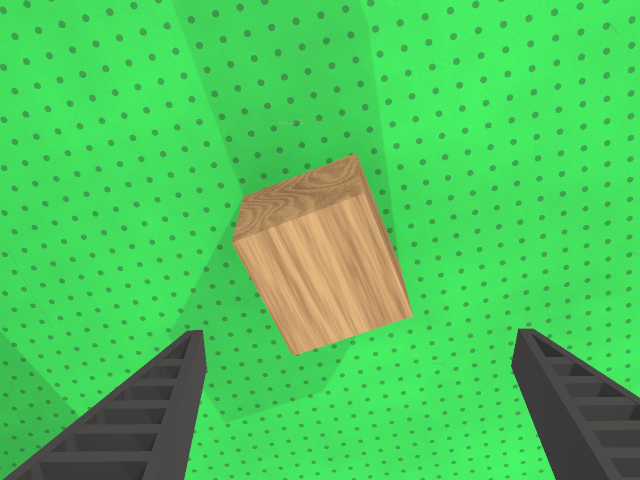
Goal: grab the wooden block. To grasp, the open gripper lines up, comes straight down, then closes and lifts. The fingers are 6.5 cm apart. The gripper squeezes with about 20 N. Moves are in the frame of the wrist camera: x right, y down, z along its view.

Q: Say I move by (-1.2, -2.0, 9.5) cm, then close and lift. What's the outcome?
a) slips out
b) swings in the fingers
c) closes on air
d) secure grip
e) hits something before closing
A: d
